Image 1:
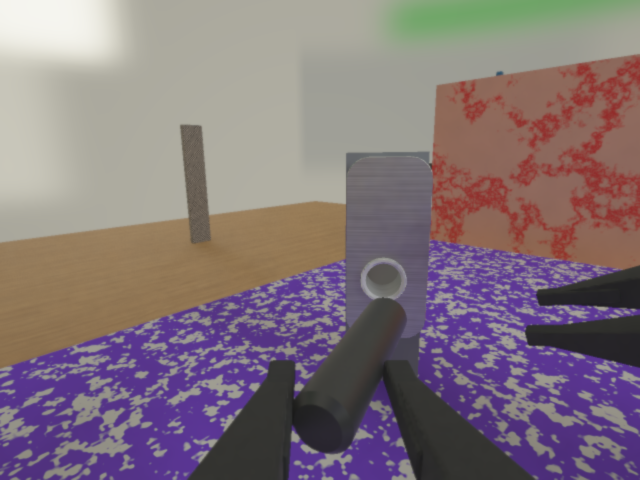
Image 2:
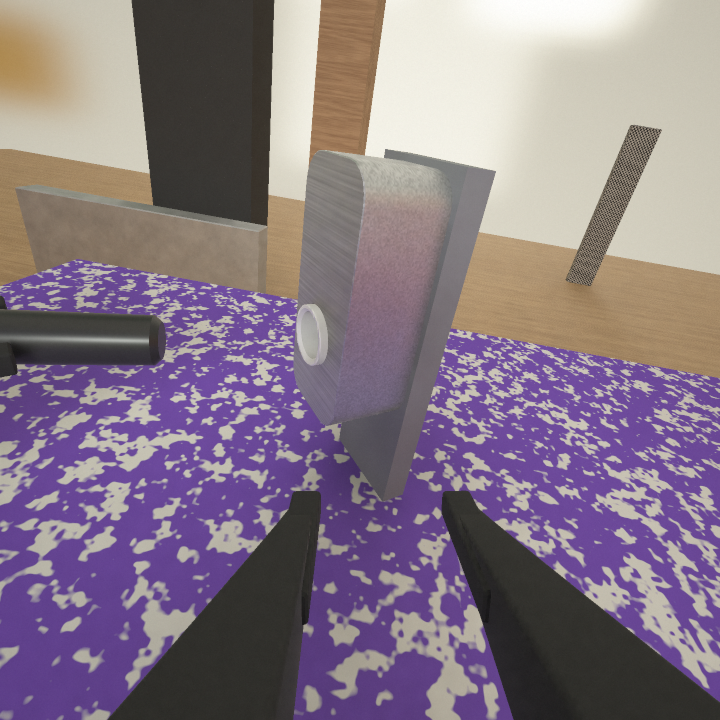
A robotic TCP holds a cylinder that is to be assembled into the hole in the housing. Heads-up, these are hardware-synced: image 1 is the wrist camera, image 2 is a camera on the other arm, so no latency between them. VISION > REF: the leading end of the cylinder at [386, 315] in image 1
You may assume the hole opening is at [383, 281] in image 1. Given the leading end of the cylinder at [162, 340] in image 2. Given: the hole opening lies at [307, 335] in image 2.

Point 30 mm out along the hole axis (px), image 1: [385, 304]
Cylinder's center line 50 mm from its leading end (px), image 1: [340, 390]
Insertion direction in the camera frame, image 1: [0.14, -0.22, 0.97]
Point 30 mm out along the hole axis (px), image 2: [225, 344]
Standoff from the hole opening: 0.0494 m
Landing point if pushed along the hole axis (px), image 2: [307, 326]
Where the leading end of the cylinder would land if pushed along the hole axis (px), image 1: [382, 274]
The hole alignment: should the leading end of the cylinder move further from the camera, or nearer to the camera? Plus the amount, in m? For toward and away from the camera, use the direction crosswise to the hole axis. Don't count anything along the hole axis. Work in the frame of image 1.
Further, 0.0036 m
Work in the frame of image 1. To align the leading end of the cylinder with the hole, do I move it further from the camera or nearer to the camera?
Further
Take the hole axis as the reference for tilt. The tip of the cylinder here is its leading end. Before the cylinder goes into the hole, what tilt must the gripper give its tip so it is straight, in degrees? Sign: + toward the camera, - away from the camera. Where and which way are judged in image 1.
+2°
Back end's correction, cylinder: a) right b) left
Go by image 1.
a
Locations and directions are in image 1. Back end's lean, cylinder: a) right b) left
b
